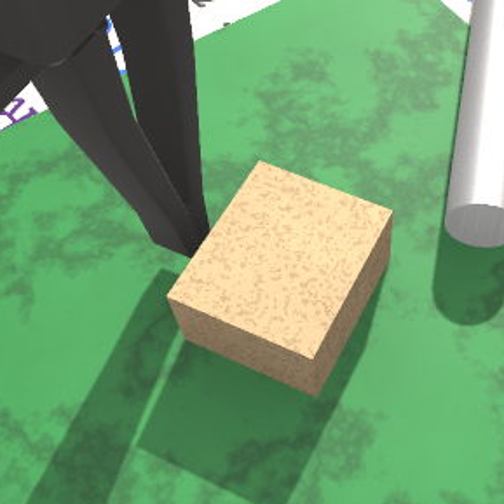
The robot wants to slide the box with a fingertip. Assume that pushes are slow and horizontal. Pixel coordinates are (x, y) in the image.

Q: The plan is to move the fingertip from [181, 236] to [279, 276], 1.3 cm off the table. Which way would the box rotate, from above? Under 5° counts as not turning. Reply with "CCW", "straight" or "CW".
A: straight
